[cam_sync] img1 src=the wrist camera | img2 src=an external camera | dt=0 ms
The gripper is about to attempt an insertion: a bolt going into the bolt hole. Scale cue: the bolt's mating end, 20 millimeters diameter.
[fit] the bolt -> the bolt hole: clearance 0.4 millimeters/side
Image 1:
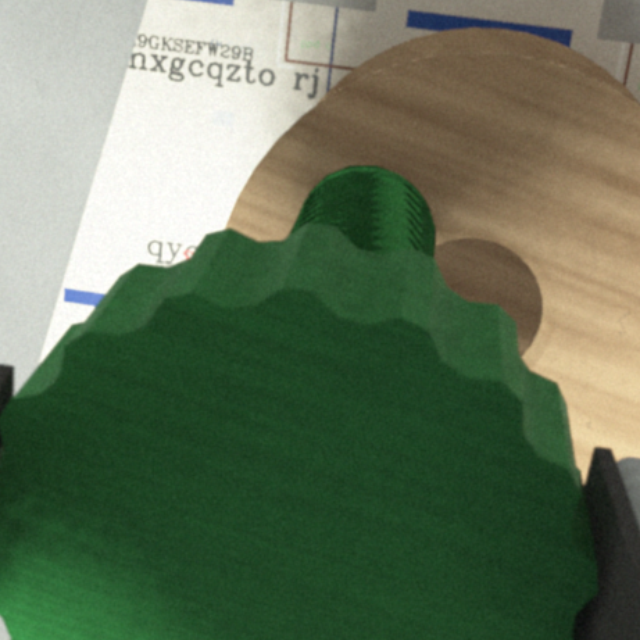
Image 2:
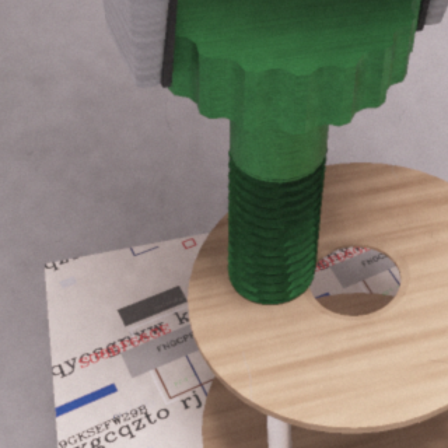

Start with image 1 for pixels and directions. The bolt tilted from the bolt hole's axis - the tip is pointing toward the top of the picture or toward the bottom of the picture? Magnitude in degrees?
Up, 5 degrees
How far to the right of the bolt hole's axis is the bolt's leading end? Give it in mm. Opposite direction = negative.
-14.8
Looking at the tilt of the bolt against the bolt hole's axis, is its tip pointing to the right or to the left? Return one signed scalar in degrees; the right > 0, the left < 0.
-1
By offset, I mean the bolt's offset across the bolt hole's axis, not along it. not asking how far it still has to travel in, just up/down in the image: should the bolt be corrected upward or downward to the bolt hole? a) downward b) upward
a
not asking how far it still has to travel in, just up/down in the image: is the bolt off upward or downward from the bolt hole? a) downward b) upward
b
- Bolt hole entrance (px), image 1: [469, 310]
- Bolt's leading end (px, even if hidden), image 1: [366, 231]
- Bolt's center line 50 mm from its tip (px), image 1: [327, 380]
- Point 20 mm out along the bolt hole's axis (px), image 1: [467, 354]
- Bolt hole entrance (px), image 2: [355, 276]
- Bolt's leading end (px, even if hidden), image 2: [272, 270]
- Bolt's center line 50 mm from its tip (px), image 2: [280, 120]
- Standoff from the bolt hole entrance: 1.0 mm
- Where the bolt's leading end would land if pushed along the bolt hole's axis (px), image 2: [272, 273]
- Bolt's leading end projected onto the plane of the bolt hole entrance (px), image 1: [366, 230]
